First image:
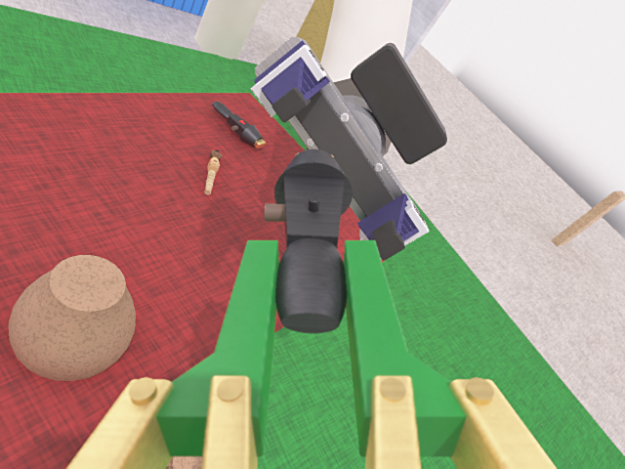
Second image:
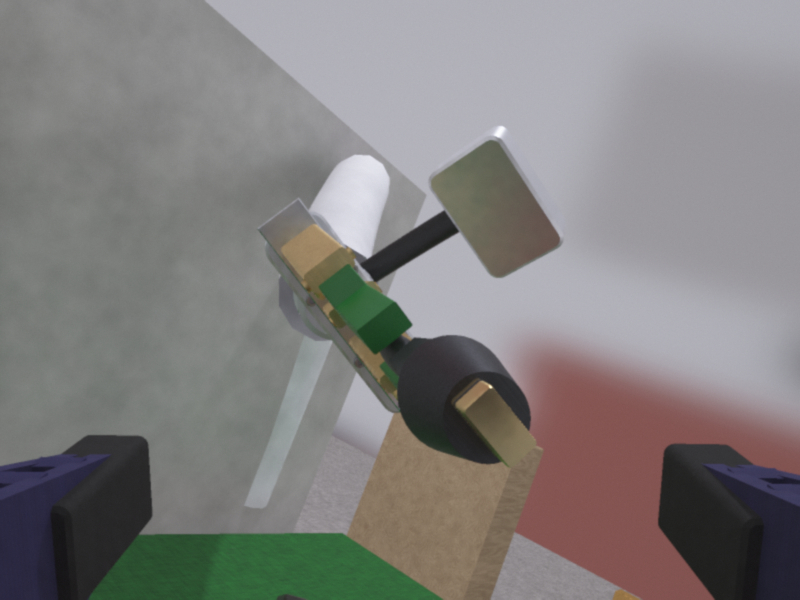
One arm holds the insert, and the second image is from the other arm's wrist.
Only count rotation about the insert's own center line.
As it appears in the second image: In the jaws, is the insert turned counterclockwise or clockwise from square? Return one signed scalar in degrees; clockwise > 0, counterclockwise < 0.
-3
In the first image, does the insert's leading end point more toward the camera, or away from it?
away
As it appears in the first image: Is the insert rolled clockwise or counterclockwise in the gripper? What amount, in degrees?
clockwise, 3°
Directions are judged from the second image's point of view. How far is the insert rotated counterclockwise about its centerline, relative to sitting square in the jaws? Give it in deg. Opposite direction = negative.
+3
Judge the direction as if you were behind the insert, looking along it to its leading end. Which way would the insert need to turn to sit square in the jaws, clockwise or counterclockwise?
counterclockwise
